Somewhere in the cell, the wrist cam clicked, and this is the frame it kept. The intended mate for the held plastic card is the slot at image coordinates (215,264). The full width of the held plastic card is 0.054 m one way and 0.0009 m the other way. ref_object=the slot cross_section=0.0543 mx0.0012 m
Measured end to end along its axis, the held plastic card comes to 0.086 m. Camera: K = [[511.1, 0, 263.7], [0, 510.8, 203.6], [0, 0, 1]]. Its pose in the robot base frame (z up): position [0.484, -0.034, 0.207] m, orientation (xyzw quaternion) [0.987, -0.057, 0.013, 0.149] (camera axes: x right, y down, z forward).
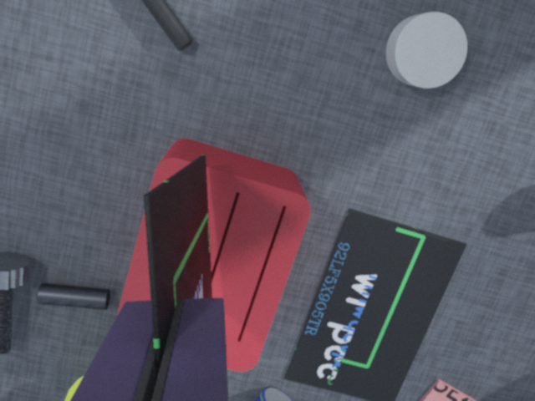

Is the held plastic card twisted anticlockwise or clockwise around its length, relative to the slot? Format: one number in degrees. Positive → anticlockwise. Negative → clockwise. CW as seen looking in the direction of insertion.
19
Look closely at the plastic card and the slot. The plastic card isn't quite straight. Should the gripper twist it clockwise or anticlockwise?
clockwise
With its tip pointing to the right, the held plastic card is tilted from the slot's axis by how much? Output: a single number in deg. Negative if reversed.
3
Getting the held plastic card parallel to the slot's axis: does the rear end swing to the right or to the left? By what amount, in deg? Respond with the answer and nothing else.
3° right
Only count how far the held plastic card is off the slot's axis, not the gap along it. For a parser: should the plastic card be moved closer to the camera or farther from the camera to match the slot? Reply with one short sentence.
It should be moved farther from the camera.
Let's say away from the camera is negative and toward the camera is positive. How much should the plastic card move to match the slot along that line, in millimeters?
-12.2 mm
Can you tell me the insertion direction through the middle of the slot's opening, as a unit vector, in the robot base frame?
[0.00, 0.00, -1.00]
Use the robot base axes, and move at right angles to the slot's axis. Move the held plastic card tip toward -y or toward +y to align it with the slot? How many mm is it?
12.8 mm -y
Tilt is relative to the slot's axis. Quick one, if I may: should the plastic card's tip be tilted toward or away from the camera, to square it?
Toward
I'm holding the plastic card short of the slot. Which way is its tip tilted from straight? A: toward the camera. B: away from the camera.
B
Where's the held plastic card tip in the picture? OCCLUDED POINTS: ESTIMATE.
(208,236)
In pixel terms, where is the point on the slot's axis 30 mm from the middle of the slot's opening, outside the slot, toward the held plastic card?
(210,306)
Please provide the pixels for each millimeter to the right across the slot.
2.9
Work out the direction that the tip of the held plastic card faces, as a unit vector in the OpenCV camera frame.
[-0.01, -0.17, 0.99]
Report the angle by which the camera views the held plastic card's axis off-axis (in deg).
15
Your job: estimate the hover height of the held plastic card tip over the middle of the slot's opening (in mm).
5.8
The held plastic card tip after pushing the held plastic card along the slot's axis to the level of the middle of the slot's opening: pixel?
(209,230)
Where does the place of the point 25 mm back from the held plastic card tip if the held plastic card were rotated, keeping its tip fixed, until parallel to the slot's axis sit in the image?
(202,267)
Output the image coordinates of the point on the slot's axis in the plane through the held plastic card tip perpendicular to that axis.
(215,271)
